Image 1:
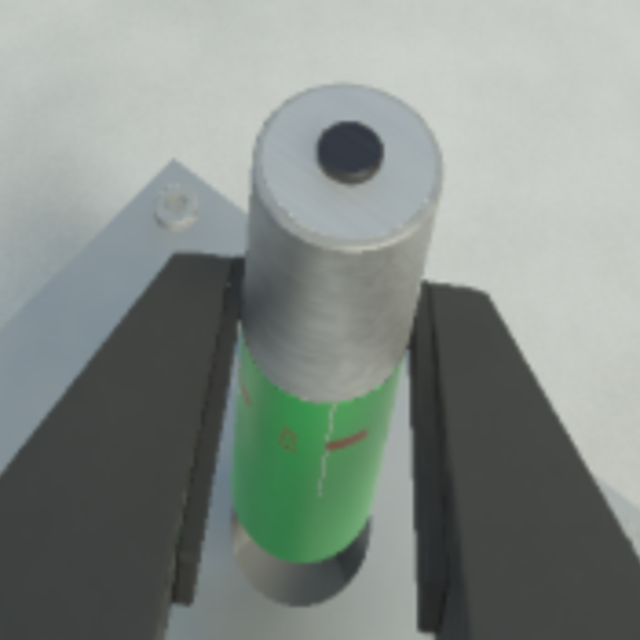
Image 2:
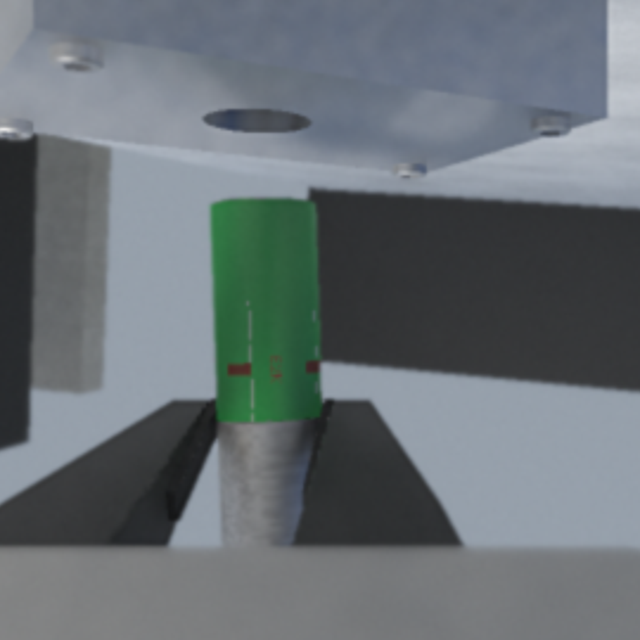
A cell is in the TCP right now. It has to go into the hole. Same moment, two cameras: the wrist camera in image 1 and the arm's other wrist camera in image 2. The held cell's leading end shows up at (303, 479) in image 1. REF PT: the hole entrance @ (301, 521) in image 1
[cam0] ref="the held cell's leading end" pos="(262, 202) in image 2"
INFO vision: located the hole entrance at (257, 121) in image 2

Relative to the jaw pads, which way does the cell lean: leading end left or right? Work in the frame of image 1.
right
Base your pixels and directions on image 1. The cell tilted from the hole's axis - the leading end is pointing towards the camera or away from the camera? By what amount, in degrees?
1° towards
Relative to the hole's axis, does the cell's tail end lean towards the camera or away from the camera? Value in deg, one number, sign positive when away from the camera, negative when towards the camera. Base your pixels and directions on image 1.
1
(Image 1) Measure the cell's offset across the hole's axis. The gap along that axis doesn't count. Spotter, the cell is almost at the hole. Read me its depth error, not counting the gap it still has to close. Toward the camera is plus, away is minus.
+0.7 mm
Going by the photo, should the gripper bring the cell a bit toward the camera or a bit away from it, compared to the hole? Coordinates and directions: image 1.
A bit away from the camera, 0.7 mm.
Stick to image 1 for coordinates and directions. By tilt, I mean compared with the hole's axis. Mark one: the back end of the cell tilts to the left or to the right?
left
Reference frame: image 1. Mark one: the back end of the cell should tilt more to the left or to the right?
right
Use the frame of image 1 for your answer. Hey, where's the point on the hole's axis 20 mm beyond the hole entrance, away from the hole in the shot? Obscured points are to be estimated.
(321, 431)
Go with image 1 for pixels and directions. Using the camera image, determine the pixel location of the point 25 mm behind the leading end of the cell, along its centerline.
(322, 341)
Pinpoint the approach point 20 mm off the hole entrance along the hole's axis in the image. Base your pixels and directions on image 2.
(257, 268)
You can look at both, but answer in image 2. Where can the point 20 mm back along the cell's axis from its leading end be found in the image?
(267, 350)
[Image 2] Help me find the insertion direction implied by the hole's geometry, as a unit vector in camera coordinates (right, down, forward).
[0.00, -1.00, 0.00]
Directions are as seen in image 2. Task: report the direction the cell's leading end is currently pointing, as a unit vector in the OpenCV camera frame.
[-0.03, -1.00, -0.02]
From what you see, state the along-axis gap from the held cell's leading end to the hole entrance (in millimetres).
11.2
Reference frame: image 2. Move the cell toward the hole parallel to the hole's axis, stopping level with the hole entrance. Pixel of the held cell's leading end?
(262, 120)
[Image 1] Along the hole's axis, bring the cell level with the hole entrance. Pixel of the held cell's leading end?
(293, 526)
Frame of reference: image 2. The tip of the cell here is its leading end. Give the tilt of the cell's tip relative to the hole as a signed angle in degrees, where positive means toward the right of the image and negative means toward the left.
-2°
